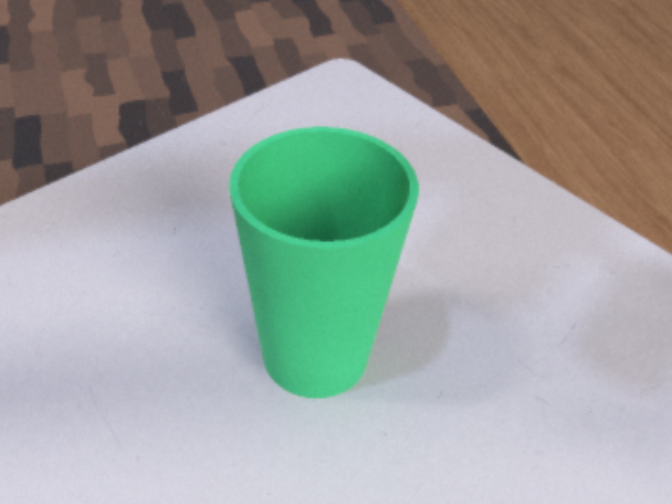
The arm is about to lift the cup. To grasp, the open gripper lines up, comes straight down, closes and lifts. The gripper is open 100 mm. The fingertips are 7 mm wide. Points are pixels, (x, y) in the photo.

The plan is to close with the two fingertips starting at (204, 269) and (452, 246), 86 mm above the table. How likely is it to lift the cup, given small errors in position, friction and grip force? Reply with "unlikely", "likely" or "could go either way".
could go either way
